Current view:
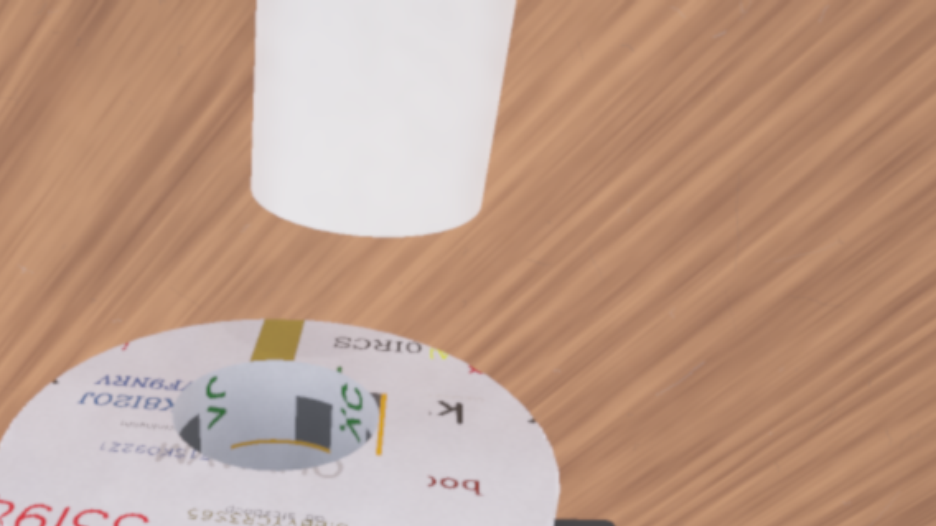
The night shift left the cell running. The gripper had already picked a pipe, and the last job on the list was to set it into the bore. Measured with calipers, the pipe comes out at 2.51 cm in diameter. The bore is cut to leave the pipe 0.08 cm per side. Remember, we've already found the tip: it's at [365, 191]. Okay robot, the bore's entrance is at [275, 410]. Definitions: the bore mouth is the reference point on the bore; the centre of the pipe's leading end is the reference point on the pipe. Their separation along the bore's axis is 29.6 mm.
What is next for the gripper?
Swing the pipe's back end 2 degrees left, pivoting on its tip. Move the pipe 10 mm left and 1 mm away from the camera. Then slide it straight in.
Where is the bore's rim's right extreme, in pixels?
[379, 413]
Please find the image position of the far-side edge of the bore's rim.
[280, 360]
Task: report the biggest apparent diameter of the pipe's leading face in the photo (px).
230 px
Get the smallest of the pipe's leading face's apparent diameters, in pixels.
79 px
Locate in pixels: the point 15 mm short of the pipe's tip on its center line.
[379, 48]
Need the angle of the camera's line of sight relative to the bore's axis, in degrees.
58 degrees
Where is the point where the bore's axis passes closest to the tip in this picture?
[276, 185]
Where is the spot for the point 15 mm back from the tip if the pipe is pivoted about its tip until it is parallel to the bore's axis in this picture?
[374, 47]
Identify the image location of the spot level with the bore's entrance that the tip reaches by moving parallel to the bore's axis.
[352, 419]
